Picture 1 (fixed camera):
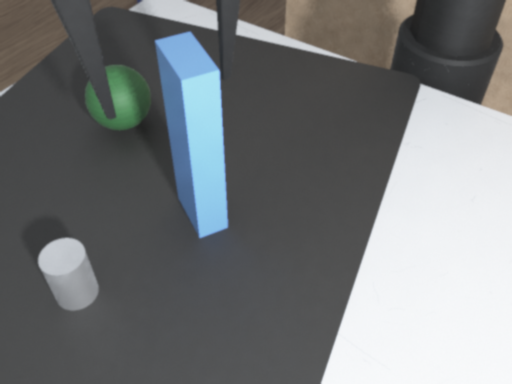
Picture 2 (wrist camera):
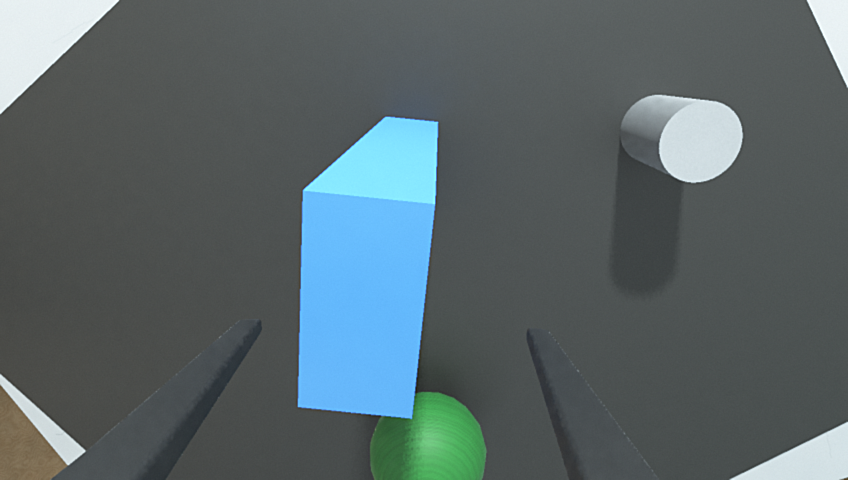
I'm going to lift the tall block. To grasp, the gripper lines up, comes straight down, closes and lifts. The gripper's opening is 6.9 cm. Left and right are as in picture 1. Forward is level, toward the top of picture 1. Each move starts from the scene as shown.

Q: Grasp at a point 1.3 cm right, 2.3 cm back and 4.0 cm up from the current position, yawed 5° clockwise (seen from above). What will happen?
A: It's held firmly, and lifts cleanly.

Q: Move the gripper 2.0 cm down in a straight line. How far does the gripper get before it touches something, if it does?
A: All the way

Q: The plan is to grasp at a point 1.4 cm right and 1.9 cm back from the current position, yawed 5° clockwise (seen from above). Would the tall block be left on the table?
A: No.

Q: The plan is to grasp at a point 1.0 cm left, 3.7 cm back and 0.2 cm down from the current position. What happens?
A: A finger hits the tall block on the way in.

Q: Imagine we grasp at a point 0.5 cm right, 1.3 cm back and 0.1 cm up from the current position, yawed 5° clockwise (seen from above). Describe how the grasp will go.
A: It's held firmly, and lifts cleanly.

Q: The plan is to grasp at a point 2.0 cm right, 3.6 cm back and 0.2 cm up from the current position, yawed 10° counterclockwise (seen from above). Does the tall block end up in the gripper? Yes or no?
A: Yes

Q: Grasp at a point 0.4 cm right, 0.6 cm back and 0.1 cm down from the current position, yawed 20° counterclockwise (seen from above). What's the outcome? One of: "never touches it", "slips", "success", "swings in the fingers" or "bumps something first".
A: slips

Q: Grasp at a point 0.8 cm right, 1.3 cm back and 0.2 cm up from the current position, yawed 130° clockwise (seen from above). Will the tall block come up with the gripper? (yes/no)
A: no

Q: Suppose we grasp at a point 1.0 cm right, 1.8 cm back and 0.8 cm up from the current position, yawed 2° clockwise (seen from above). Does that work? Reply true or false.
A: true

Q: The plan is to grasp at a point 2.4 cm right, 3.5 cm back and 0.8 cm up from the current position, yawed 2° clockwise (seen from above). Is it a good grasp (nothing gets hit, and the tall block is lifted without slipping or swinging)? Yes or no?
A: Yes
